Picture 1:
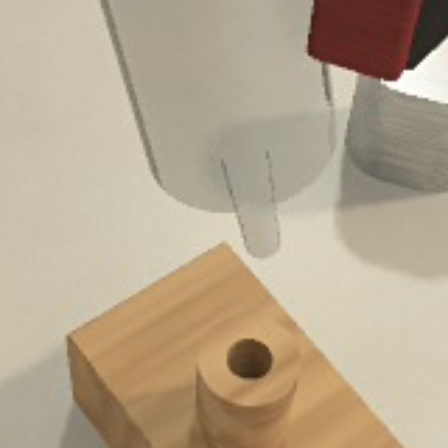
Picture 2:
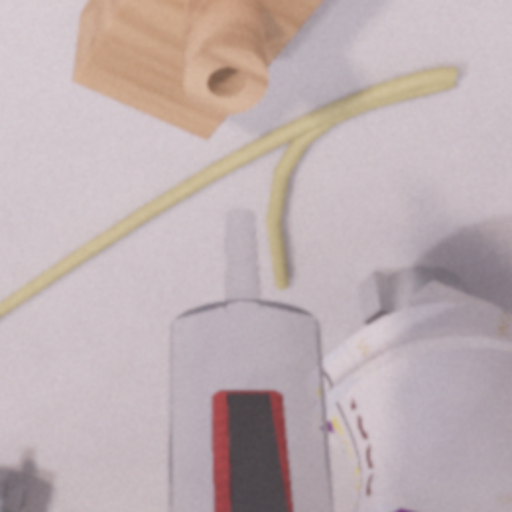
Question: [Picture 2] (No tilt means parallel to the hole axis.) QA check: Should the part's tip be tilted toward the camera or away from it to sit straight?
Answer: The tip should be tilted 13° away from the camera.

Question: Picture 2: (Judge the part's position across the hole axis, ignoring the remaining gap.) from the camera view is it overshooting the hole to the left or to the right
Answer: to the right

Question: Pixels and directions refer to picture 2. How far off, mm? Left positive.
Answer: -0.8 mm

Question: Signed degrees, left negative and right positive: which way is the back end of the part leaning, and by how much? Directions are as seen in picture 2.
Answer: -2°
